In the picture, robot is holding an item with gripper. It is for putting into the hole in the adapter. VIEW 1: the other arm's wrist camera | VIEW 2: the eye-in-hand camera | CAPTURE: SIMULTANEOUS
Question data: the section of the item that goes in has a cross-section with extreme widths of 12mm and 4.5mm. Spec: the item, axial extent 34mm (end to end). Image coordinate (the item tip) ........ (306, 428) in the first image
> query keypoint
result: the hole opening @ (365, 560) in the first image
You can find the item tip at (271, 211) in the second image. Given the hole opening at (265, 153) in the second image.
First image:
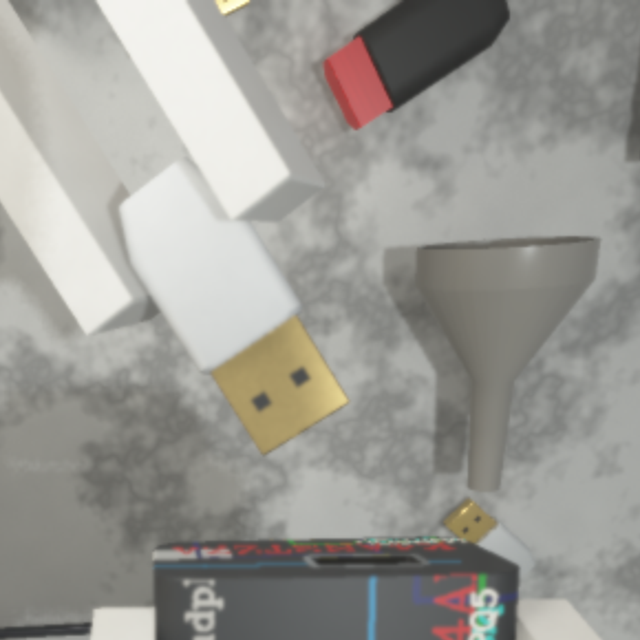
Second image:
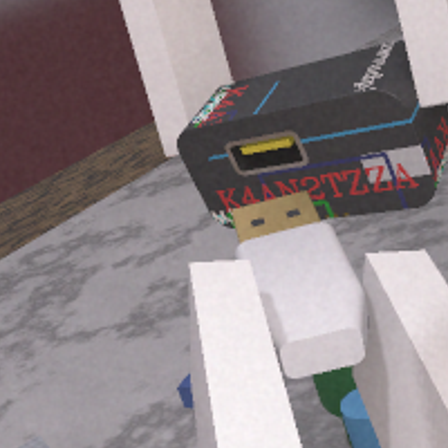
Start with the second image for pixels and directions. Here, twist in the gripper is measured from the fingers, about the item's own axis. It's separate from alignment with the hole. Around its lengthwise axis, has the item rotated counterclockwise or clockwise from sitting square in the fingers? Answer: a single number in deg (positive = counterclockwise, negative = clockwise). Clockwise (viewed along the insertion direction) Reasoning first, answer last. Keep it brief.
Across its tip, its midline runs from (233, 221) to (309, 201)
Square in the fingers, that would run from (232, 213) to (310, 209)
So it's rolled about 13° counterclockwise
=> 13

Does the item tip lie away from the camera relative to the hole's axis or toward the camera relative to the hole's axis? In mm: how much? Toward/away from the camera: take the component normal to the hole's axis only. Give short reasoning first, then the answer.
The second image: tip at (271, 211), hole at (265, 153)
The first image: tip at (306, 428), hole at (365, 560)
Let g be the gap along the axis, d the offset away from the second image's camera, and s the offset to the right in the second image
s ≈ 5.8 mm
In the second image it looks 6.9 mm out along the axis: 0.65 g + 0.76 d - 0.02 s = 6.9
In the first image it looks 15.8 mm out along the axis: 0.98 g + 0.17 d + 0.12 s = 15.8
Solving: g = 16.2 mm, d = -4.6 mm
=> 4.6 mm toward

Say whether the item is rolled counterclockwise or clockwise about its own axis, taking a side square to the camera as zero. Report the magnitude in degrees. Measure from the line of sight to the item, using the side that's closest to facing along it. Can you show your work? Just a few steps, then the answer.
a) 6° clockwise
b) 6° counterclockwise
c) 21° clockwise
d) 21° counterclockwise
Across its tip, its midline runs from (233, 221) to (309, 201)
Square to the camera, that would run from (234, 224) to (308, 198)
So it's rolled about 6° clockwise
=> a

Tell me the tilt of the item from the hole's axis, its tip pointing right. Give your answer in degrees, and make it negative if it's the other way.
-23

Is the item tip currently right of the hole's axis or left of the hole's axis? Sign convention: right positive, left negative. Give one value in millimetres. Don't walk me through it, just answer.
5.8

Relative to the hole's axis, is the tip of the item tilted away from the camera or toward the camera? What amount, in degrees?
23° away

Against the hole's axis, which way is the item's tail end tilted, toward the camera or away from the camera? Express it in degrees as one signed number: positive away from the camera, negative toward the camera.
-23

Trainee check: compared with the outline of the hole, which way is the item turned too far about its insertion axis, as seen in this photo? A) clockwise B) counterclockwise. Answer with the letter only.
A
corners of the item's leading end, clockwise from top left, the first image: (265, 452), (349, 399), (351, 402), (262, 457)
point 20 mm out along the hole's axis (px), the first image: (369, 395)
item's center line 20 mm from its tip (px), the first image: (217, 286)
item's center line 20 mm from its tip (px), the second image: (298, 286)
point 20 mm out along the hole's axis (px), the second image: (219, 223)
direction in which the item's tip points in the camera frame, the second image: [-0.06, -0.48, 0.88]
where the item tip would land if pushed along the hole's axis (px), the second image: (306, 154)
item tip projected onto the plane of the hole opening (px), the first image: (304, 559)

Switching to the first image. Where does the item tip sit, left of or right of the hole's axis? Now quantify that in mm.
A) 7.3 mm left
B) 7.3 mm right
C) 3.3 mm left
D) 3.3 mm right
A
